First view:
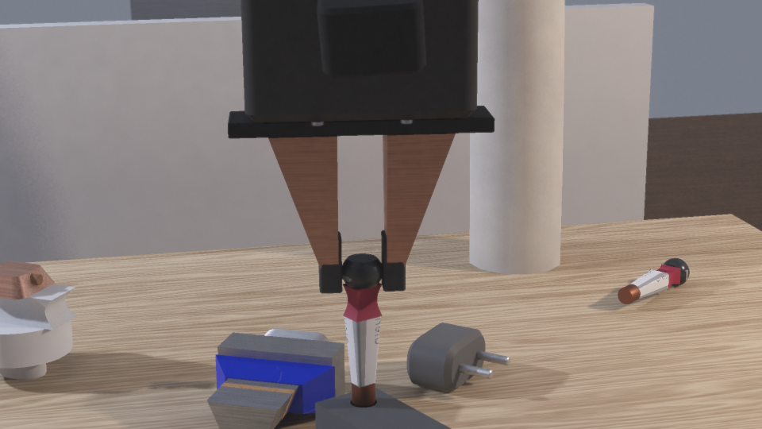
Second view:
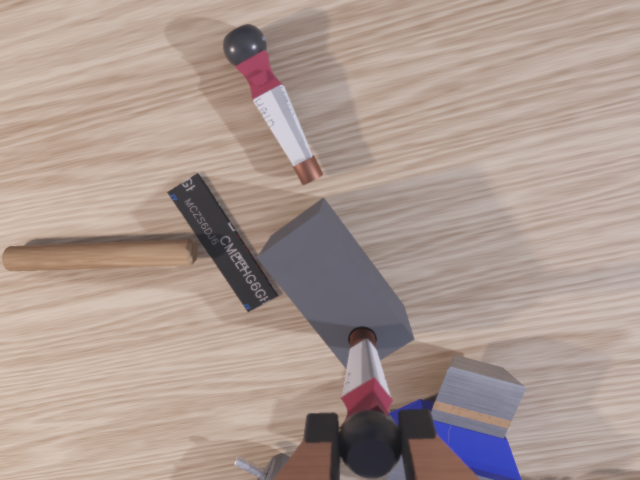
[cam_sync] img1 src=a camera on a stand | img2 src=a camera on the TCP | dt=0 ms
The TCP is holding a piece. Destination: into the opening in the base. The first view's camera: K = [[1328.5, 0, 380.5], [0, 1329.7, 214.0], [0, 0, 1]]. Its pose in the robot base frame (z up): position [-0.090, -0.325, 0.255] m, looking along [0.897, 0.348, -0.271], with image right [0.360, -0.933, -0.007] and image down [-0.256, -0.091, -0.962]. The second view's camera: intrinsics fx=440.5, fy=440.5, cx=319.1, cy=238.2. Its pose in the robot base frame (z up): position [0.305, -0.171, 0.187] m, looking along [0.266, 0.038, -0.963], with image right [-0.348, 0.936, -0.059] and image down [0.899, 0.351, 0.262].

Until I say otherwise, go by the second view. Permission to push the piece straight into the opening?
Yes. It's lined up and straight, so slide it straight in.
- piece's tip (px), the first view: x=363, y=401
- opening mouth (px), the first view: x=363, y=402
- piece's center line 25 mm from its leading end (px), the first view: x=362, y=345
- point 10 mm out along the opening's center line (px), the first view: x=363, y=379
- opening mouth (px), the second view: x=362, y=339
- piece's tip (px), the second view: x=362, y=339
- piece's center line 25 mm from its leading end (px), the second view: x=365, y=375
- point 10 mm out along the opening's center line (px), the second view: x=363, y=352
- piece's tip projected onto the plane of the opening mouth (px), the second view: x=362, y=339
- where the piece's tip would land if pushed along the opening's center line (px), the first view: x=363, y=402
